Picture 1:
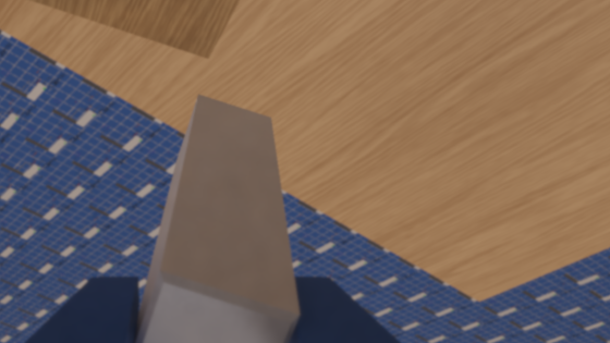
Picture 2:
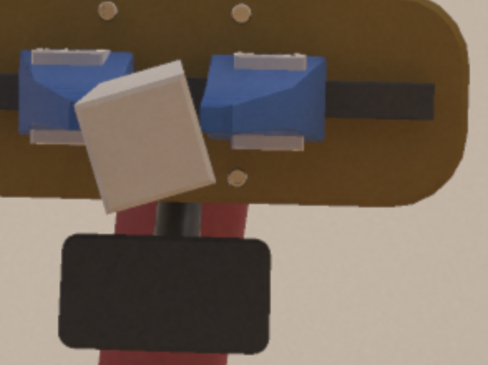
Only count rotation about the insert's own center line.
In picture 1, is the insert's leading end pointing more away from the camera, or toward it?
Away

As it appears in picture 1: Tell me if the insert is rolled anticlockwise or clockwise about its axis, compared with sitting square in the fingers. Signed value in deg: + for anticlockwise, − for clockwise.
-18
